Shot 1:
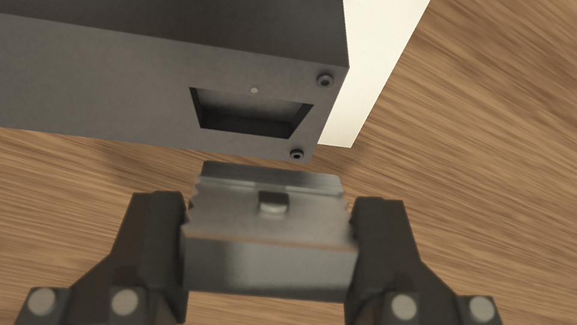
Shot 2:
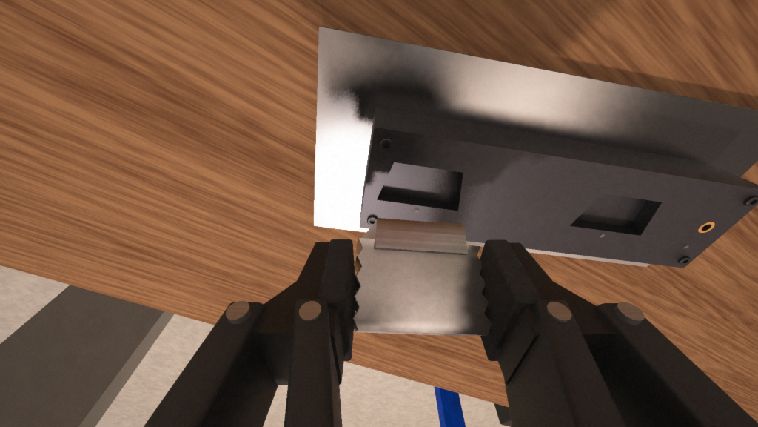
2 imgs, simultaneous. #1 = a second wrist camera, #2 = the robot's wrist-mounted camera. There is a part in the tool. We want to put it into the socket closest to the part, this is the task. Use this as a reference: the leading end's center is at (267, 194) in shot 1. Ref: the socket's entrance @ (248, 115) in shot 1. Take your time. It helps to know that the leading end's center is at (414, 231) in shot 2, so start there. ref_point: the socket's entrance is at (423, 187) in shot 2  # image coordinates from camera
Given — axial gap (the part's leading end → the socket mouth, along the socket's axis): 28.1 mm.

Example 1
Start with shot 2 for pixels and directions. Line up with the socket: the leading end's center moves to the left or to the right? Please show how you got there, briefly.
Leading end at (414, 231), socket at (423, 187)
Gap along the axis ≈ 28.1 mm
Pushed straight in, it lands at (407, 189)
Its miss has a component of 16.0 px to the left
Scale that way ≈ 2.4 px/mm
Offset = 16.0 / 2.4 = 6.7 mm
=> Right

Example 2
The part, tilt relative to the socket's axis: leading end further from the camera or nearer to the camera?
Nearer

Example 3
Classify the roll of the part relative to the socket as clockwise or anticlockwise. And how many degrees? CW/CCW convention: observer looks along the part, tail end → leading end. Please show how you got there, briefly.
Across its leading end, its midline runs from (366, 227) to (461, 234)
Matched to the socket, that would run from (366, 226) to (460, 235)
So it's rolled about 2° anticlockwise
=> 2 degrees anticlockwise

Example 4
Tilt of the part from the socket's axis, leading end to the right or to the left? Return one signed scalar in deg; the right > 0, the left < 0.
9
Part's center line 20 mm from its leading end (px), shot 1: (268, 238)
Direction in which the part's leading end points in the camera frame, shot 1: [-0.05, -0.45, 0.89]
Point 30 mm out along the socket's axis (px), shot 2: (435, 232)
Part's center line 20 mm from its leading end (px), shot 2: (416, 291)
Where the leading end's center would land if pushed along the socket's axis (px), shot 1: (270, 114)

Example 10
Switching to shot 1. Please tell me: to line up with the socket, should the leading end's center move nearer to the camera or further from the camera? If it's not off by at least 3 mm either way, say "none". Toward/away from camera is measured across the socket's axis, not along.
none

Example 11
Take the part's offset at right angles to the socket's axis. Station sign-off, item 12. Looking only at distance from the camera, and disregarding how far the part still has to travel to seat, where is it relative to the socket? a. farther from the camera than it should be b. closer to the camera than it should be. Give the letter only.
b
